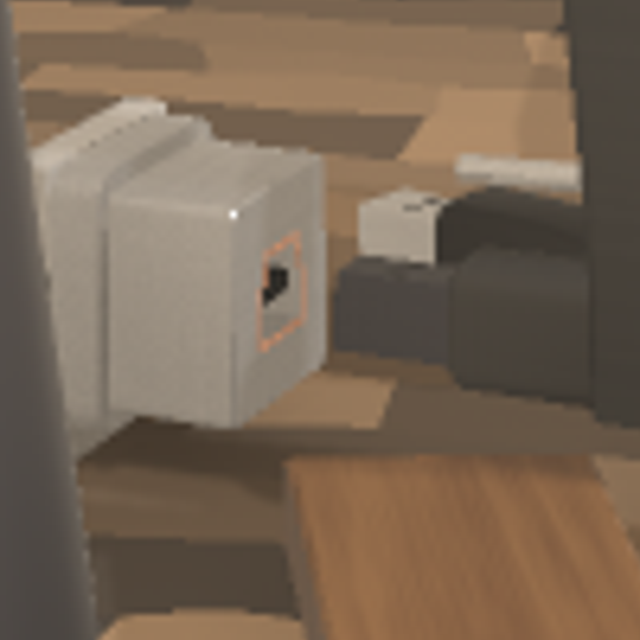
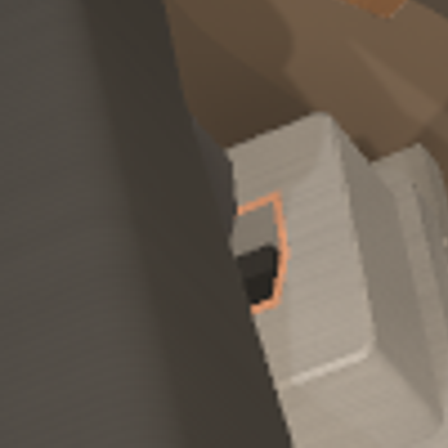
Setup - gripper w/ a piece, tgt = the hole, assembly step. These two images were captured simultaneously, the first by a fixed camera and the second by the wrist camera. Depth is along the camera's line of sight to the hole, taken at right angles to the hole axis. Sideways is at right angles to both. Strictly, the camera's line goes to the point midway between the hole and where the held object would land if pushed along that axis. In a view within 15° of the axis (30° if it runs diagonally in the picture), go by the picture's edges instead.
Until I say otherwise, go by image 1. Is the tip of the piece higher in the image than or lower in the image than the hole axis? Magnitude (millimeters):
0 mm
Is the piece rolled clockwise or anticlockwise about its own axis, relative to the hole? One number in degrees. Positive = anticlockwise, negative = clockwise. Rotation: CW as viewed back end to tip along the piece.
0
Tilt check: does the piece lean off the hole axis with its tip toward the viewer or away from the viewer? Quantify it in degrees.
0°
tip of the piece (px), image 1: (347, 299)
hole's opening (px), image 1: (281, 289)
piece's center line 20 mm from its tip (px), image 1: (548, 328)
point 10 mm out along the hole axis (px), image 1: (378, 303)
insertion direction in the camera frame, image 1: [-0.89, -0.03, 0.45]
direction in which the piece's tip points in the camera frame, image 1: [-0.89, -0.03, 0.45]
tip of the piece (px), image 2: (196, 219)
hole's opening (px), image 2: (235, 263)
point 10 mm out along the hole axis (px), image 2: (177, 200)
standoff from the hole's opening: 7 mm
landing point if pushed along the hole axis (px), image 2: (235, 262)
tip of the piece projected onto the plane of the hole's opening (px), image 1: (281, 290)
